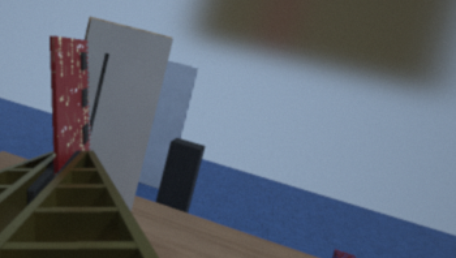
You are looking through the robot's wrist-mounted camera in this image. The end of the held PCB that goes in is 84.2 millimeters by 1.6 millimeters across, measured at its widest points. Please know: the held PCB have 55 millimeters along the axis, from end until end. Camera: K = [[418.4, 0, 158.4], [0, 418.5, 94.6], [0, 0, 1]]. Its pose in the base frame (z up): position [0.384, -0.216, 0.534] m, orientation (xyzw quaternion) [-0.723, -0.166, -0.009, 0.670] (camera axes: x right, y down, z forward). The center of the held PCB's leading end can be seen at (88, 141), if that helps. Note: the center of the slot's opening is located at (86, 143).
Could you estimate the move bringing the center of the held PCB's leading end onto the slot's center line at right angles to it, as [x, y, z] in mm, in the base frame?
[0.3, 0.1, -5.0]
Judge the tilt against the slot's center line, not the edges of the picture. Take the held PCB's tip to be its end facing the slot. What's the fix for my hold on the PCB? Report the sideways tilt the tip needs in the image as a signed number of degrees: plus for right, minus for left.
-10°
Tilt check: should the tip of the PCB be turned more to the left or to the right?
left
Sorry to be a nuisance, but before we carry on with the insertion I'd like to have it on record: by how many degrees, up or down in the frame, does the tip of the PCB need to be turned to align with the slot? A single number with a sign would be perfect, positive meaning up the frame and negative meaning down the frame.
+2°
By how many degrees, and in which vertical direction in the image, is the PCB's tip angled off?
2° down
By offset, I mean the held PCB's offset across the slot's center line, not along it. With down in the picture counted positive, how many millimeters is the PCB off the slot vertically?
-5.0 mm
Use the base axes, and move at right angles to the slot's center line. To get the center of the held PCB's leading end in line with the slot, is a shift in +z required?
no
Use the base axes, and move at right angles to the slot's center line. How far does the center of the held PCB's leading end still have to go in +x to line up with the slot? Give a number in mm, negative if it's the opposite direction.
+0.3
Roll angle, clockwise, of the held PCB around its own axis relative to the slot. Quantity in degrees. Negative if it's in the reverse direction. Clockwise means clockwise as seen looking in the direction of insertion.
-14
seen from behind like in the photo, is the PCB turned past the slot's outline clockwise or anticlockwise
anticlockwise
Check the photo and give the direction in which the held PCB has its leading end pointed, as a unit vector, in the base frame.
[-0.23, 0.97, 0.00]
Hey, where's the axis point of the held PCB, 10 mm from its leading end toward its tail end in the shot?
(84, 146)
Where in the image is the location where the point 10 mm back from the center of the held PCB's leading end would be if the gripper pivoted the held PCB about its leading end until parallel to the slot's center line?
(89, 147)
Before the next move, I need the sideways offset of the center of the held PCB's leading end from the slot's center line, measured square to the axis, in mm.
5.1
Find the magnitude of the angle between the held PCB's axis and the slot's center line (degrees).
10
